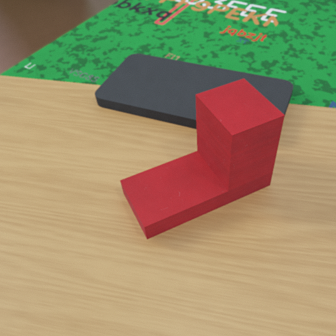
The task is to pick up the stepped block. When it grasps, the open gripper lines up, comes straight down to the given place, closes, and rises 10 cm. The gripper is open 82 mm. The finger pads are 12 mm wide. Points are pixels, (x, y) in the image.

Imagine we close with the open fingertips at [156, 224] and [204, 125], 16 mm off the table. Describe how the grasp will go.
It slips out as the fingers close.
